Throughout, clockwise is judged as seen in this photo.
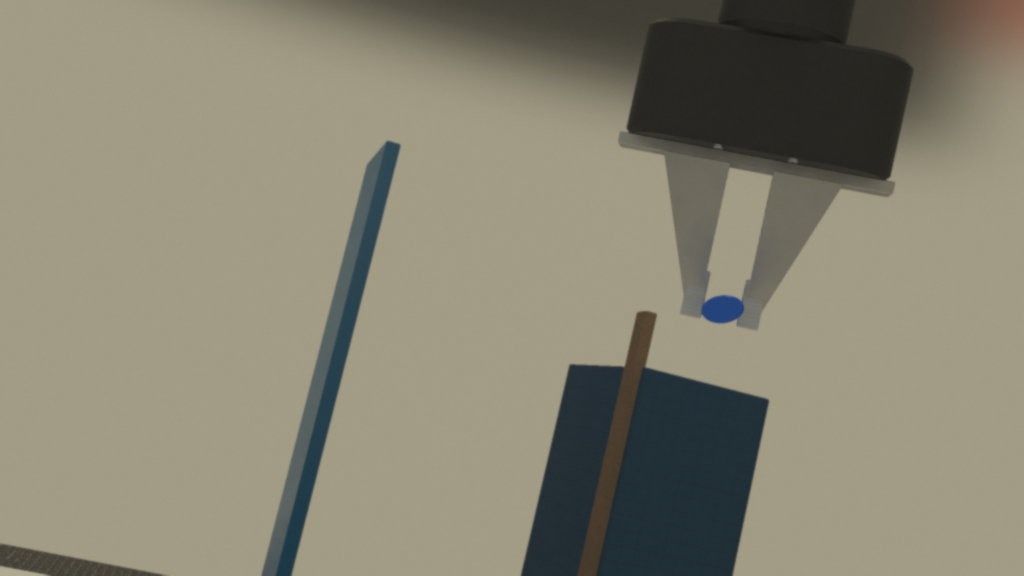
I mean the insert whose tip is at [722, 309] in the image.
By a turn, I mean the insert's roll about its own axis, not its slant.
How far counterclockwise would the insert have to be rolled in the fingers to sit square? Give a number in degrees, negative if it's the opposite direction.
-19.0

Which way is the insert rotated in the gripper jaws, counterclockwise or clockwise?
counterclockwise
